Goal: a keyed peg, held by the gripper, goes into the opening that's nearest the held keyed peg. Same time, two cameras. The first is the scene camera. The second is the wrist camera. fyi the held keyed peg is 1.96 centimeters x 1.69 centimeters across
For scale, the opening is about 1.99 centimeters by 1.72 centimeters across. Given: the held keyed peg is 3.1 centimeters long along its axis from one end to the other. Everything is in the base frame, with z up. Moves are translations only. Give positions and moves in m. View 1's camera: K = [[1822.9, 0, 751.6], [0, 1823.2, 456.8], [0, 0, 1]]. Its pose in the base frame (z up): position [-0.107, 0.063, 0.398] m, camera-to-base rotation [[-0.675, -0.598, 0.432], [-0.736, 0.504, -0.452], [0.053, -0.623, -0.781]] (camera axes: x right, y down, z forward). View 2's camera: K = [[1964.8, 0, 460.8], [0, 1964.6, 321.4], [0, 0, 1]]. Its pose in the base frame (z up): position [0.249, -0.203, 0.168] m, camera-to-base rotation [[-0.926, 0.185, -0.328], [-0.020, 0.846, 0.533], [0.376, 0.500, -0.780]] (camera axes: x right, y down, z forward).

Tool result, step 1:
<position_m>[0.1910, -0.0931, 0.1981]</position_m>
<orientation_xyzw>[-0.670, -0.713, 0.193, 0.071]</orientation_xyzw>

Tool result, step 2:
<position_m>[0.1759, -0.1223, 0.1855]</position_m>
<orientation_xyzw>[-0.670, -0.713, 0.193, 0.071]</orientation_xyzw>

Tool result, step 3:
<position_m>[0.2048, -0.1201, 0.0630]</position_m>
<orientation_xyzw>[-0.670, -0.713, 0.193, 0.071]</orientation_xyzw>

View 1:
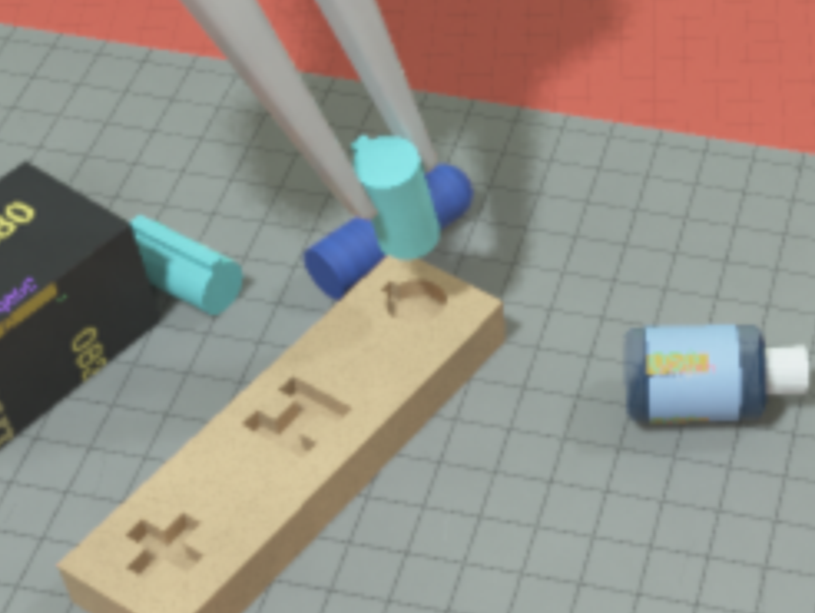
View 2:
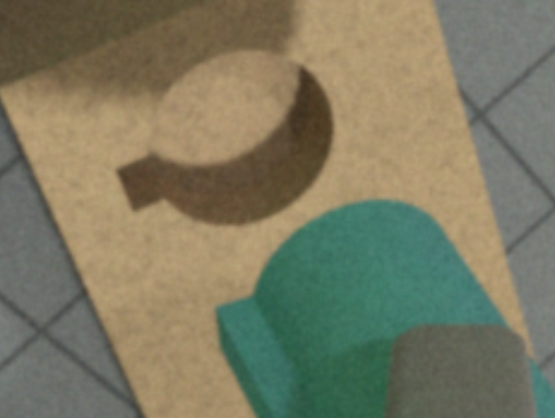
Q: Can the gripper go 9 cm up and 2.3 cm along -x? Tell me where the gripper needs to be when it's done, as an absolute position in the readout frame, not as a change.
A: [0.1818, -0.1201, 0.1530]

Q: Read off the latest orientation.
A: [-0.670, -0.713, 0.193, 0.071]
